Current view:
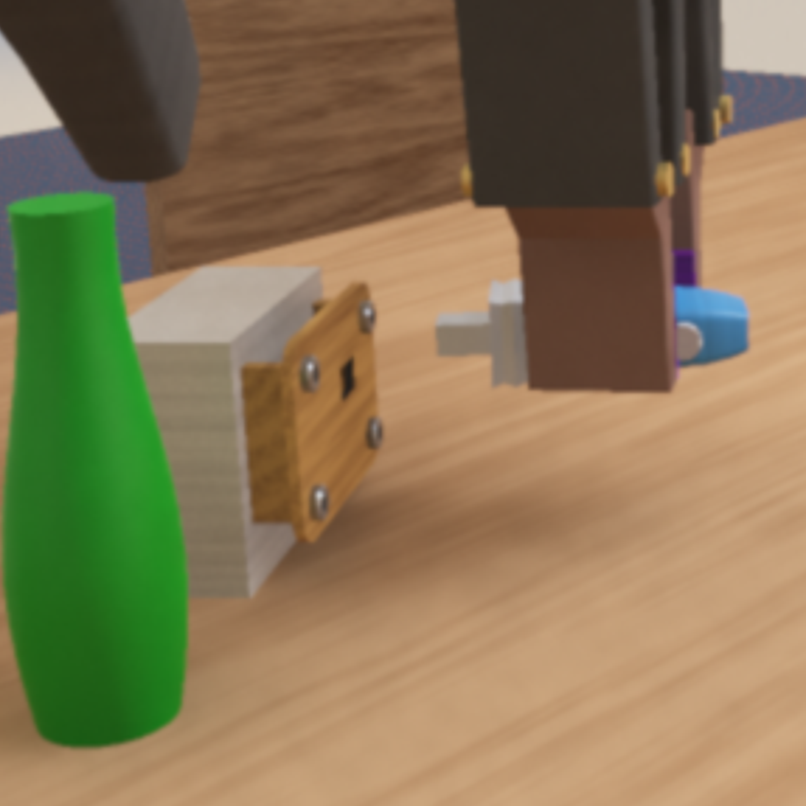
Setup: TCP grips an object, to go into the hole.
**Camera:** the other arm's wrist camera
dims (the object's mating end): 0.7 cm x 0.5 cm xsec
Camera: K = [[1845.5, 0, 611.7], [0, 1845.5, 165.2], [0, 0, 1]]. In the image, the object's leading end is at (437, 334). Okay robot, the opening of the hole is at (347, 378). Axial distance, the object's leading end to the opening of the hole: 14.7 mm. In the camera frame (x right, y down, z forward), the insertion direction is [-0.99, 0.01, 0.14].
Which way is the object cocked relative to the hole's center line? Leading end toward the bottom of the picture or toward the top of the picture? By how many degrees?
Down, 2°
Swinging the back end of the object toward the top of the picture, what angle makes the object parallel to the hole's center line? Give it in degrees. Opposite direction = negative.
-2
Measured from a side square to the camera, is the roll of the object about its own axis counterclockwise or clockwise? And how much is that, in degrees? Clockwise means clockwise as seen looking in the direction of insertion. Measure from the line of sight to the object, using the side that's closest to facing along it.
Unclear from this view: probably between 11° counterclockwise and 41° counterclockwise. A closer look or another angle would help.
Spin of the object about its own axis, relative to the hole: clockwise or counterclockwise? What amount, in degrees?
Can't tell exactly from this view: probably between 21° clockwise and 8° counterclockwise. I'd look again from closer, or from another side.
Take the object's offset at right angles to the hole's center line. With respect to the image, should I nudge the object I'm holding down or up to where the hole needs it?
down
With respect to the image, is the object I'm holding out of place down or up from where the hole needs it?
up
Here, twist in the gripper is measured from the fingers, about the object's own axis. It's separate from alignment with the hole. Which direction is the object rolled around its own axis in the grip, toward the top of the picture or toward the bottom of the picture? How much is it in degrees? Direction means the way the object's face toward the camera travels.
Unclear from this view: probably between 14° up and 16° down. I'd look again from closer, or from another side.
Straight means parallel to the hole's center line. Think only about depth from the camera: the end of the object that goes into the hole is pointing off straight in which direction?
Toward the camera
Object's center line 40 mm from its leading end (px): (696, 326)
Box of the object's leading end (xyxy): [435, 313, 439, 357]
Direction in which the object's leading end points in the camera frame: [-1.00, 0.03, -0.02]
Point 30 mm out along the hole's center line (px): (536, 379)
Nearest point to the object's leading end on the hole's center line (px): (439, 379)
